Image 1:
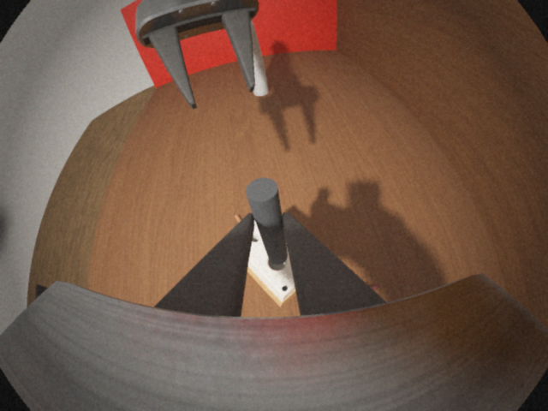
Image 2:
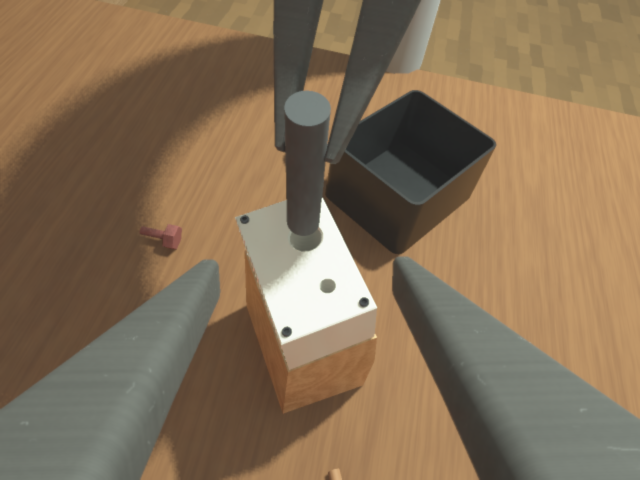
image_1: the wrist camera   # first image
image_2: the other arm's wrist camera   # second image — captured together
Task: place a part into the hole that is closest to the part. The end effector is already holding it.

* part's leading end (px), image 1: (277, 255)
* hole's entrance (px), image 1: (277, 261)
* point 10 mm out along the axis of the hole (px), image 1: (277, 258)
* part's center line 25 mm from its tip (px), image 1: (275, 244)
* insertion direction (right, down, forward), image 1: [-0.01, 0.59, 0.81]
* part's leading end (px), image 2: (303, 221)
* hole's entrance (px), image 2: (305, 236)
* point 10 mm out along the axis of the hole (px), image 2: (304, 227)
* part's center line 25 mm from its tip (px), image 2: (304, 199)
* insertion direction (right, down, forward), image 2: [0.06, 0.54, 0.84]
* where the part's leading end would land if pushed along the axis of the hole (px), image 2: (305, 236)
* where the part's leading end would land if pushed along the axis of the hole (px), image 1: (277, 261)
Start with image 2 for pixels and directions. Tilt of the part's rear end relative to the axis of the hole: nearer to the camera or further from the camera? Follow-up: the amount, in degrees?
6° nearer
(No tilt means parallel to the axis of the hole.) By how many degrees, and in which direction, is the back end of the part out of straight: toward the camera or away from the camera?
6°, toward the camera
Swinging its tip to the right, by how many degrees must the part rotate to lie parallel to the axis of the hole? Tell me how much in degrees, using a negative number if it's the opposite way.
5
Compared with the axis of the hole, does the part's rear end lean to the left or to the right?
right
